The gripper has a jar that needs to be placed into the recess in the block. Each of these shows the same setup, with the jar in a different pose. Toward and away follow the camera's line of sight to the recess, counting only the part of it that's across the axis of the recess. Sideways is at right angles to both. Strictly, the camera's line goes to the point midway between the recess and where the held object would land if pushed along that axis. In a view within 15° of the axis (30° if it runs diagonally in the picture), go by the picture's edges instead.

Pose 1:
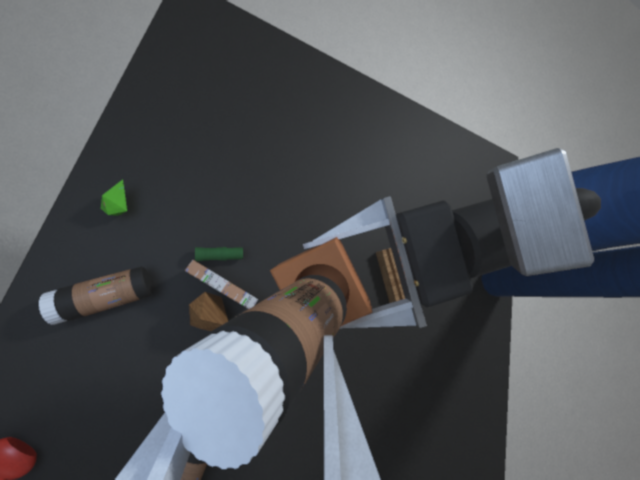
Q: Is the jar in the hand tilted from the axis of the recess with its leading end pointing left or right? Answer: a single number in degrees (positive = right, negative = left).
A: +12

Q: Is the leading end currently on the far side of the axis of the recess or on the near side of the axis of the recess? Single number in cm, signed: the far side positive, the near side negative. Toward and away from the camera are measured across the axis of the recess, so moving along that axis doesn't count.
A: +0.07
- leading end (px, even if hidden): [317, 304]
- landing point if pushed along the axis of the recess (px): [321, 293]
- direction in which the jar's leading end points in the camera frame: [0.32, -0.09, 0.94]

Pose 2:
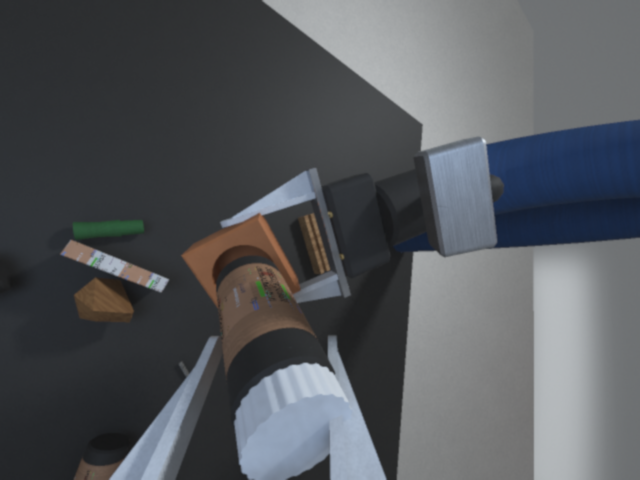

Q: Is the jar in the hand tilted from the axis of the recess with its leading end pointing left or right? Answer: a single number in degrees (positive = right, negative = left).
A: -14
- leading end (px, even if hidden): [249, 282]
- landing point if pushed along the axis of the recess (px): [250, 274]
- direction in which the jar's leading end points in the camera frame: [-0.39, -0.37, 0.84]

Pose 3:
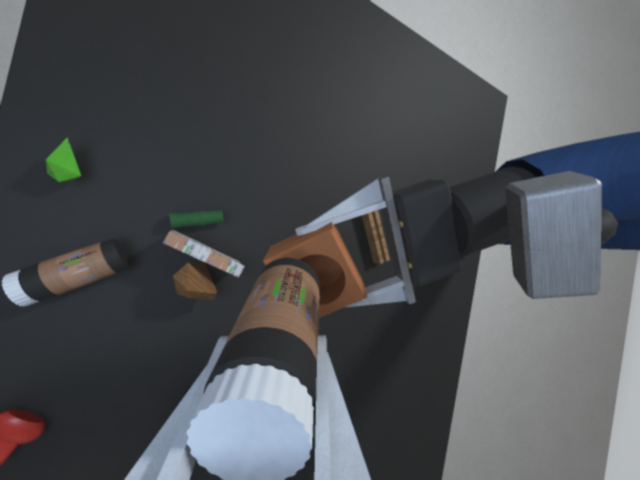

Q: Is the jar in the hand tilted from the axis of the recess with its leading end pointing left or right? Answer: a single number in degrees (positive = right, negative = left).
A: 0

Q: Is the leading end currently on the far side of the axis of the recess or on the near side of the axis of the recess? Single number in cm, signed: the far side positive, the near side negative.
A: -0.56
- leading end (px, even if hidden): [289, 284]
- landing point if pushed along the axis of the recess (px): [292, 270]
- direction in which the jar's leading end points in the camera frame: [0.01, -0.33, 0.94]

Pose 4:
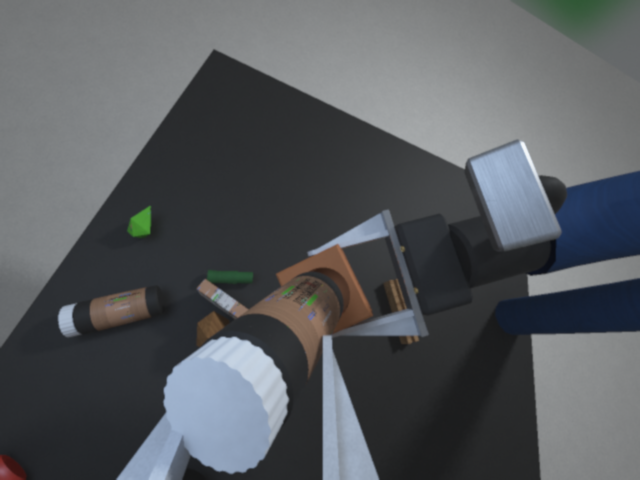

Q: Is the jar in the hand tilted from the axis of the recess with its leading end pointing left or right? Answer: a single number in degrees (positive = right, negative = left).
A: +8

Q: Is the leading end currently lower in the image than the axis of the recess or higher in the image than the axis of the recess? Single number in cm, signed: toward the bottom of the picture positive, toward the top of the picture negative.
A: 0.00
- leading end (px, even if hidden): [314, 300]
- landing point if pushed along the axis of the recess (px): [321, 294]
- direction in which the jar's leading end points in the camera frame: [0.28, -0.13, 0.95]

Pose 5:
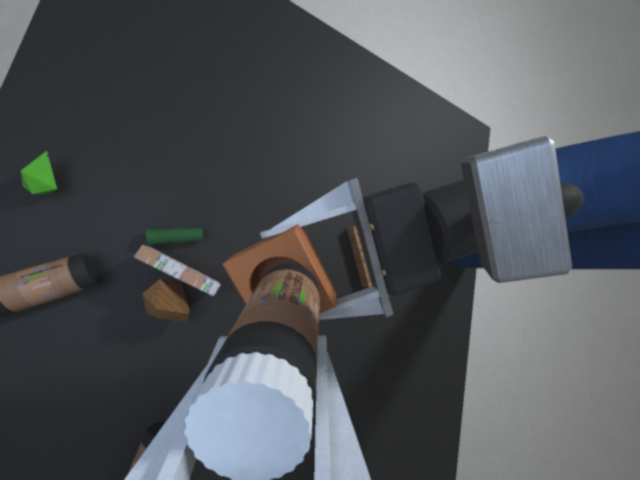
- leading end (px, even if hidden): [289, 291]
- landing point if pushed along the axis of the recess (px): [290, 288]
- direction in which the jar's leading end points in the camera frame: [0.01, -0.24, 0.97]

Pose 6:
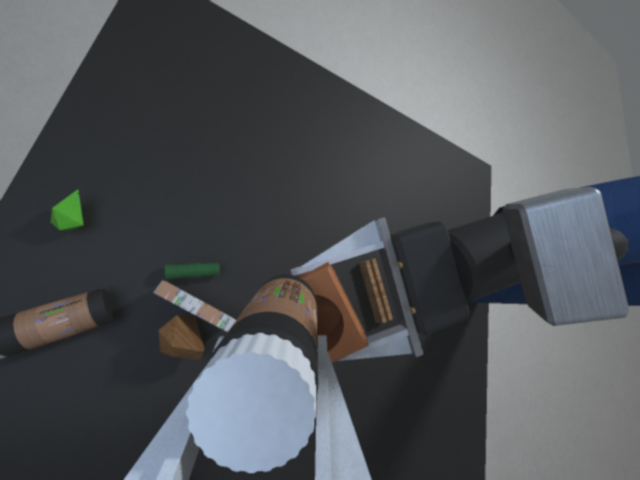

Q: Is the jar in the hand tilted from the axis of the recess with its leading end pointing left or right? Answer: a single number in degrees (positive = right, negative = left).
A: -2

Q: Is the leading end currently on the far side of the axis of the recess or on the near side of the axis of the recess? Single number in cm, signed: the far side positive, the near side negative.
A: -1.02
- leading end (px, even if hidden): [286, 303]
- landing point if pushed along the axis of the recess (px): [286, 302]
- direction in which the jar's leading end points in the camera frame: [-0.02, -0.09, 1.00]

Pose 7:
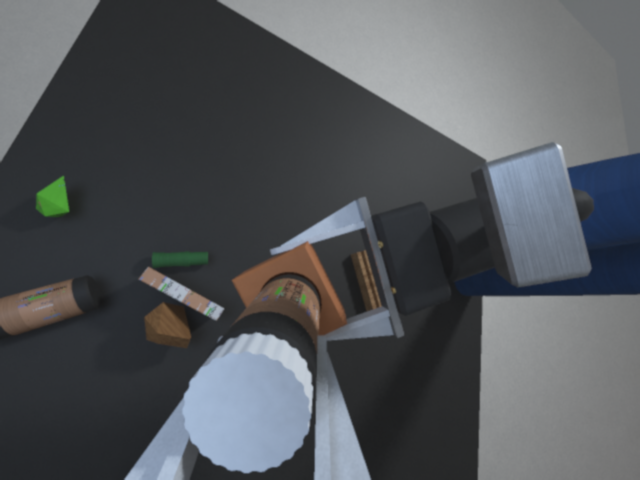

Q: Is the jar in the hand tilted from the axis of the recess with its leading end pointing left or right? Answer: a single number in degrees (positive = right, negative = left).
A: 0

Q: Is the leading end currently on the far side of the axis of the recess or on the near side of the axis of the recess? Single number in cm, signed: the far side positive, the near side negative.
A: 0.00
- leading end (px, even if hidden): [289, 303]
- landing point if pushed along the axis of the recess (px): [289, 303]
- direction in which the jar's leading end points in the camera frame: [0.01, -0.09, 1.00]

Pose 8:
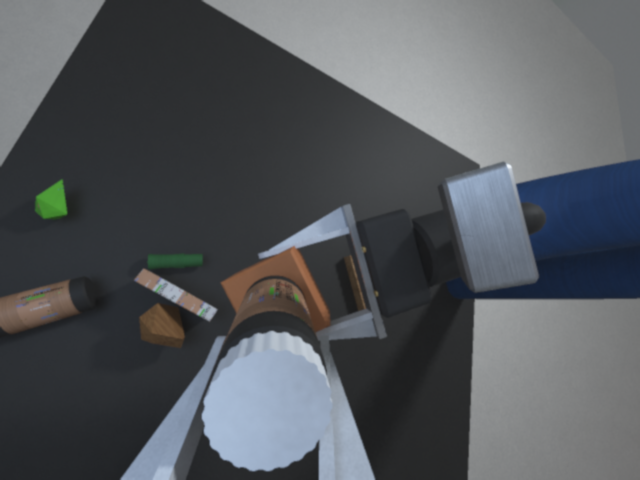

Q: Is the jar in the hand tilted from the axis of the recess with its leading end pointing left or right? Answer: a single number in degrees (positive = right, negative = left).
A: -8

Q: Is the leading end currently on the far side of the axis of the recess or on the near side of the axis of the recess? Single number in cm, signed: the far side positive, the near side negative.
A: -0.35
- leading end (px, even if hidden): [274, 304]
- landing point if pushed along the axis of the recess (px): [276, 299]
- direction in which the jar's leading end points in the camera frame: [-0.16, -0.08, 0.98]
